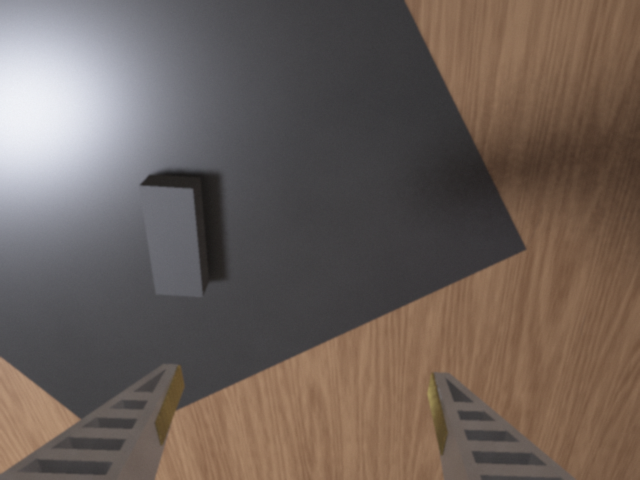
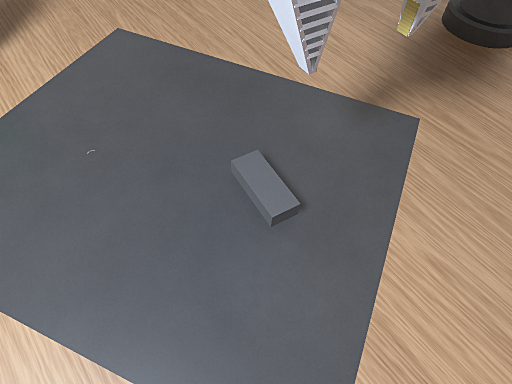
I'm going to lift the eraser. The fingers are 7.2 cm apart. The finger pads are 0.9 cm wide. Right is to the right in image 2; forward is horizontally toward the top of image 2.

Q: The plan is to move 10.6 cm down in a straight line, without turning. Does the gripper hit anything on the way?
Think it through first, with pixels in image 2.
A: Path of the gripper's tip: [359, 49] to [324, 166]
Height above the table: 9.2 cm to -1.4 cm
After 9.3 cm, a finger hits the table at [294, 177].
Answer: Yes
